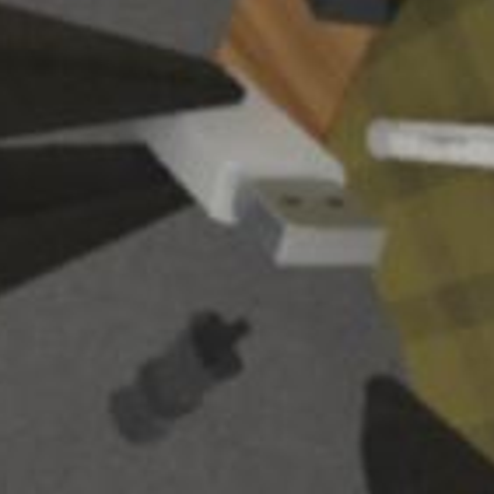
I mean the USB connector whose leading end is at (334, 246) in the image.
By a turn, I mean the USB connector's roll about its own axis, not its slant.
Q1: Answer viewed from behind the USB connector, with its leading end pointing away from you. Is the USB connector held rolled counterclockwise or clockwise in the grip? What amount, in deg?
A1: 7° counterclockwise
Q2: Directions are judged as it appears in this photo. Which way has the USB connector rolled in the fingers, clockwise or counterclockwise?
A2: clockwise
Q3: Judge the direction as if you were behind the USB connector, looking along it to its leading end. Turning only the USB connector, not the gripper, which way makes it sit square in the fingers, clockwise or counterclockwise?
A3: clockwise
